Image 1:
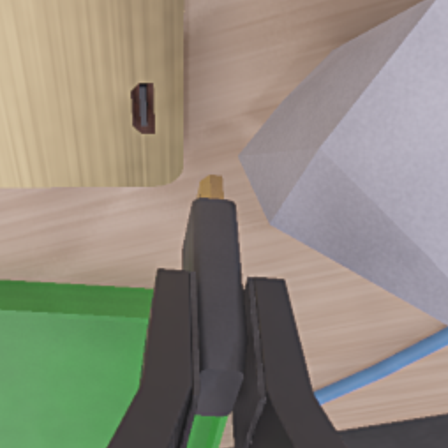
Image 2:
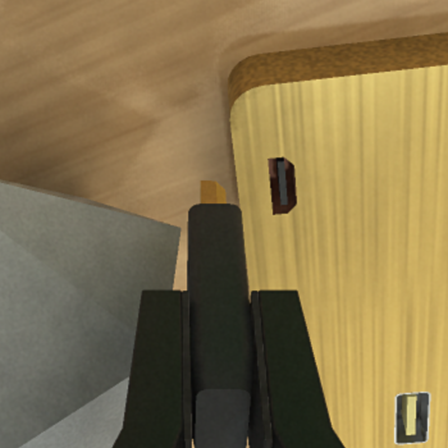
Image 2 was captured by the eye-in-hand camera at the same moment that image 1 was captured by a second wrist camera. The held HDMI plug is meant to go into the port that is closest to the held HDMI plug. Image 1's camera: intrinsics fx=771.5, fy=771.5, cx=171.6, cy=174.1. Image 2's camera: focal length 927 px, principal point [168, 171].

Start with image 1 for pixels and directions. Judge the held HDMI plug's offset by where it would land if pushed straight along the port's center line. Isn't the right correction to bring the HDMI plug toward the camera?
Yes
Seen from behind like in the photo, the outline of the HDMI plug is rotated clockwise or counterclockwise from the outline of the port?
clockwise
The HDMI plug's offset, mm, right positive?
14 mm
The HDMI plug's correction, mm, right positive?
-14 mm
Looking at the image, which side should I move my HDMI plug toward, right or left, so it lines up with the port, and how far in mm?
Left, 14 mm
